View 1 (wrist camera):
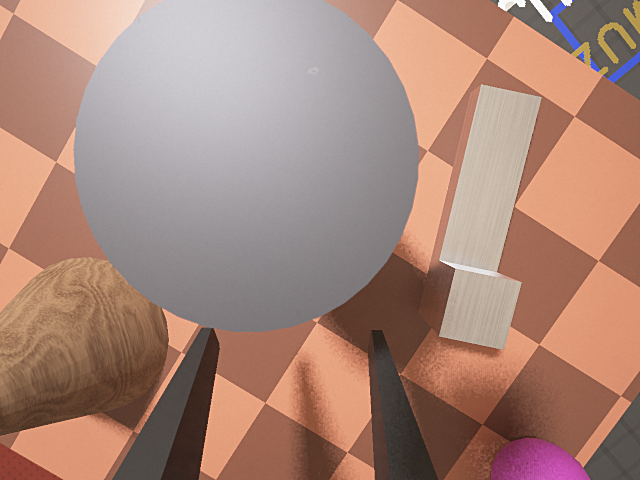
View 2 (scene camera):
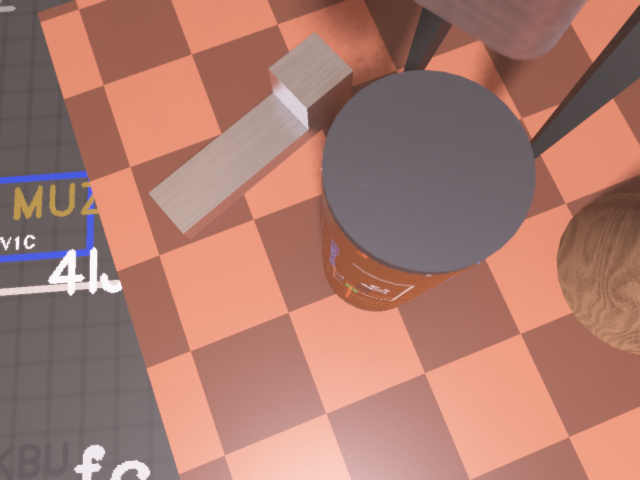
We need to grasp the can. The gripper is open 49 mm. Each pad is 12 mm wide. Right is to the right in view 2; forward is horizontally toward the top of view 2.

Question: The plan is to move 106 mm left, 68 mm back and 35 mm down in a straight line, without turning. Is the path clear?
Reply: No.
